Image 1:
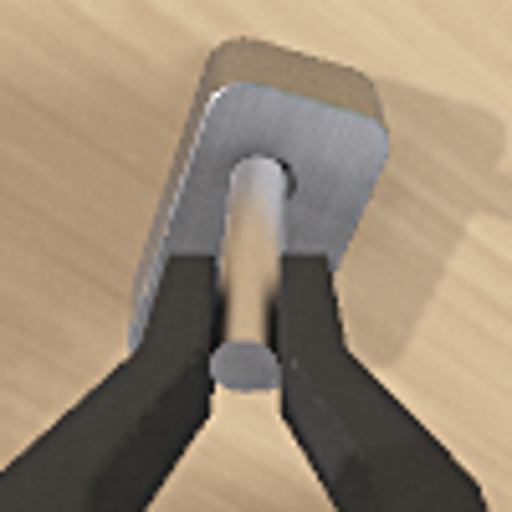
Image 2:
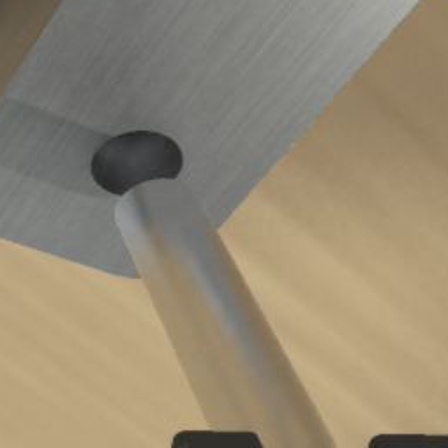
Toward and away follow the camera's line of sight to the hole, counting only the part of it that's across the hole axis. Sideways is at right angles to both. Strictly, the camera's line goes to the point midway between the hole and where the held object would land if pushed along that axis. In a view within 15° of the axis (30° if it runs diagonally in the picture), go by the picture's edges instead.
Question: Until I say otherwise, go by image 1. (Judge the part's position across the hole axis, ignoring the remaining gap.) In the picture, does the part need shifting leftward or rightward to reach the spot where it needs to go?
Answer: It needs shifting rightward.

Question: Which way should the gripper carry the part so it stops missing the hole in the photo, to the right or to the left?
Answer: It should carry it to the right.

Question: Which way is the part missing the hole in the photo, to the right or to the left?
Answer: It's missing it to the left.

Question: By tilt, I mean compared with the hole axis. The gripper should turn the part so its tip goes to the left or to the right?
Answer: So the tip goes to the left.

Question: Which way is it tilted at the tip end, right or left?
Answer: right

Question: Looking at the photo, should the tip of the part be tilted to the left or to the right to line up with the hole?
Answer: To the left.

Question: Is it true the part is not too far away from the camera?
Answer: Yes

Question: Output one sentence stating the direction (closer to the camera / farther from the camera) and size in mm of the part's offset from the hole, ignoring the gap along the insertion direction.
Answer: The part is 2.6 mm closer to the camera.
